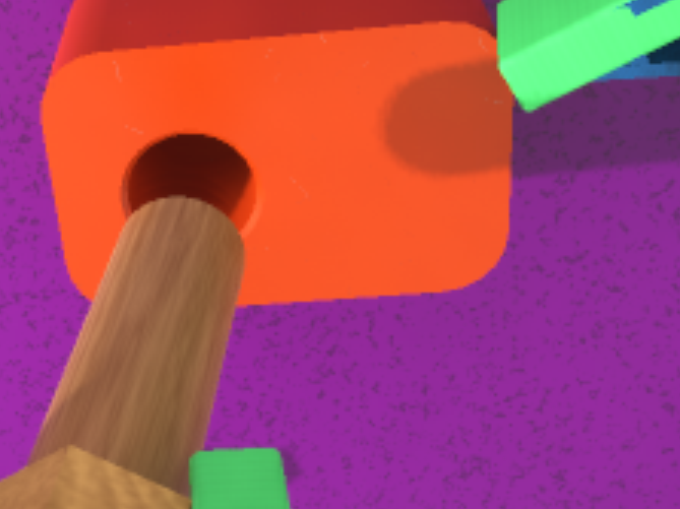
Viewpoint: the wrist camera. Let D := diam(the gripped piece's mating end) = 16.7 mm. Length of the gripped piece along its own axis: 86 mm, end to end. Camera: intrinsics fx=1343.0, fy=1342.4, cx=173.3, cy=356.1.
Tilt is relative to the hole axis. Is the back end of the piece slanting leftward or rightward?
It slants leftward.
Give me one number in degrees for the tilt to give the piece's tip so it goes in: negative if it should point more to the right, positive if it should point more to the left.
+7°
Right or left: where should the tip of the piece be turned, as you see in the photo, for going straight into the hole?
left
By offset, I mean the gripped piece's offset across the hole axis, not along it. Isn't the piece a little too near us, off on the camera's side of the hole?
Yes
